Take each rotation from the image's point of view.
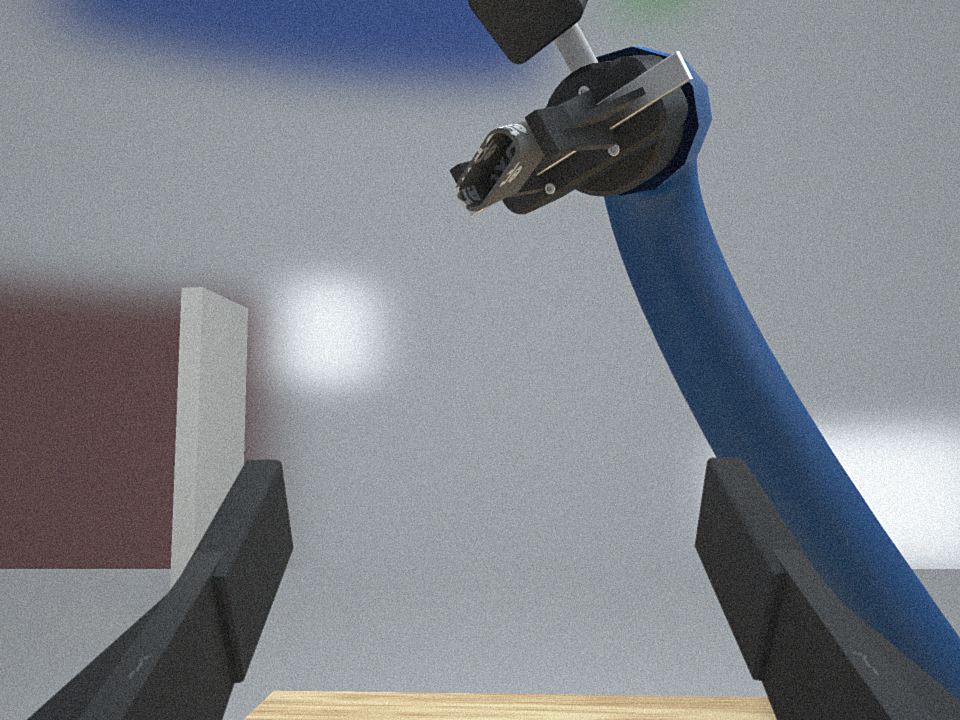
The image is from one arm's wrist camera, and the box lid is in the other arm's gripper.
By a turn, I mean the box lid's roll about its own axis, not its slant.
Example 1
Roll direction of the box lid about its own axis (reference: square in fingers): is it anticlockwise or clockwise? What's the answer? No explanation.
Anticlockwise
